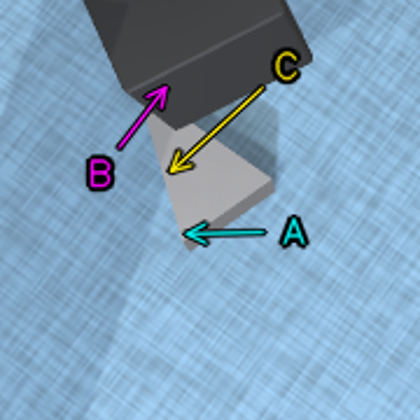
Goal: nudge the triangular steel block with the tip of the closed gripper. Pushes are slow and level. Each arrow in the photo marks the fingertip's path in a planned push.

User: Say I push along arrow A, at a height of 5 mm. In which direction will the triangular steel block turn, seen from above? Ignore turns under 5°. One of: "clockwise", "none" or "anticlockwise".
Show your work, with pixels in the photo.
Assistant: The push goes from [263, 232] to [187, 233].
In the photo, it goes mostly left.
The center of mass is at [199, 174]. Projected to the push's height, it's at [201, 178].
The push's line passes below the center of mass.
Pushing left, below the center of mass, turns it clockwise.
Answer: clockwise
